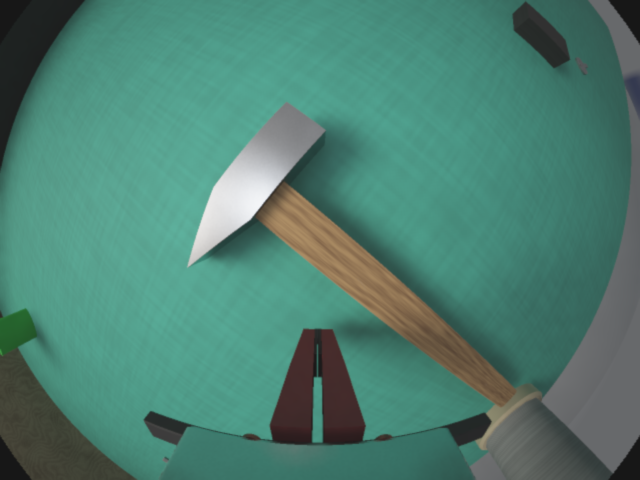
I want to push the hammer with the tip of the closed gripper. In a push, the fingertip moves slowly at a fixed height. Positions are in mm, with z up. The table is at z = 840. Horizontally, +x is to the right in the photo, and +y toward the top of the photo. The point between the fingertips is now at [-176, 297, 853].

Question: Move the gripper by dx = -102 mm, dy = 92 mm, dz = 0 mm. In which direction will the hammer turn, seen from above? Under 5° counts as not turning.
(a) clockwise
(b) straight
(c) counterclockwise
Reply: a
